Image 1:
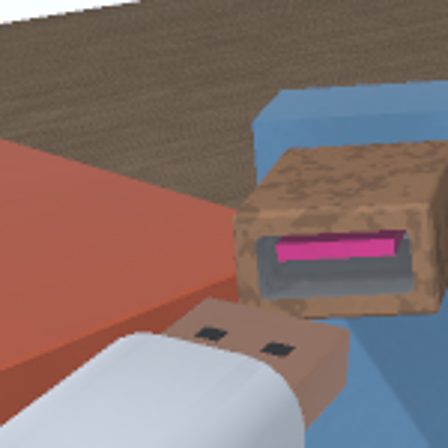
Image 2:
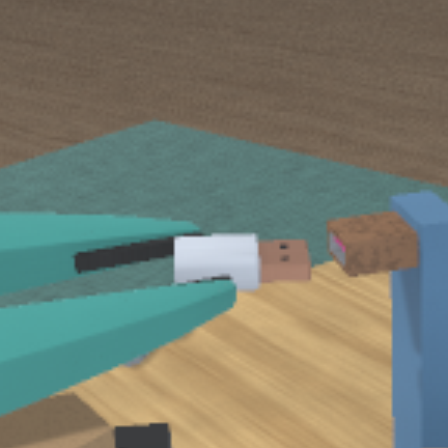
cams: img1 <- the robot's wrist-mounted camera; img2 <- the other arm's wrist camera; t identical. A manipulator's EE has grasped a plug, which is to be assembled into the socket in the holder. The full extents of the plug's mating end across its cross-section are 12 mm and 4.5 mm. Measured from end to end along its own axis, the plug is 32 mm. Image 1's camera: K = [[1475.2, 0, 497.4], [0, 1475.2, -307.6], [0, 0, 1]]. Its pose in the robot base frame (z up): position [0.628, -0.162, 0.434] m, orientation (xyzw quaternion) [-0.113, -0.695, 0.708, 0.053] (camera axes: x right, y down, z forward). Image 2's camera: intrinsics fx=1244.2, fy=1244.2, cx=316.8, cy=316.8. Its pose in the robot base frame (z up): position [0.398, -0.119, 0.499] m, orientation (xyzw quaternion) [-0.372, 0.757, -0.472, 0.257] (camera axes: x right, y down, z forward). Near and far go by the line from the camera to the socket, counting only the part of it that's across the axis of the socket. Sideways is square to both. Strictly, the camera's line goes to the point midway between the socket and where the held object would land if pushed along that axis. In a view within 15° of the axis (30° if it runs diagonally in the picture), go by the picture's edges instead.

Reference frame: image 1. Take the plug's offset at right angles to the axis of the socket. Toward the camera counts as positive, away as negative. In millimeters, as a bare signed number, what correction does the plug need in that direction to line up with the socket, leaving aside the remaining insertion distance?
4.6
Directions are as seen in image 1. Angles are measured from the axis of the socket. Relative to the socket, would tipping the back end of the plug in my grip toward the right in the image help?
Yes
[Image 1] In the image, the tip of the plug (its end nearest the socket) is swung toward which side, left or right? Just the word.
right
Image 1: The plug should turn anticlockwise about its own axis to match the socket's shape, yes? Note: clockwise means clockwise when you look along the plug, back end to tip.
Yes
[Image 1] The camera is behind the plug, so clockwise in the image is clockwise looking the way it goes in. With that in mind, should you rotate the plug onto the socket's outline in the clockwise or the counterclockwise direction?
Rotate it in the counterclockwise direction.
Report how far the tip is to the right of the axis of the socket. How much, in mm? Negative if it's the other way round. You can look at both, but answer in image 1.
-1.0
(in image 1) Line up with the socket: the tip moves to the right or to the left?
Right
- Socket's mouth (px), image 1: (334, 264)
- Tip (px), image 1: (276, 340)
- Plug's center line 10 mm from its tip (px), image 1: (213, 399)
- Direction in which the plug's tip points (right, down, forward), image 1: [0.29, 0.02, 0.96]
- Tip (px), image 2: (308, 259)
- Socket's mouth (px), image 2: (337, 248)
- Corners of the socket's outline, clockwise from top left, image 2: (329, 229), (345, 247), (345, 268), (329, 249)
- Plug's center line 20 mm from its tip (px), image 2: (224, 263)
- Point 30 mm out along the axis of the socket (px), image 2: (212, 266)
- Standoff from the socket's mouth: 6.2 mm
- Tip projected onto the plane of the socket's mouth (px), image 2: (333, 255)
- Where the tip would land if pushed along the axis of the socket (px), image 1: (295, 306)
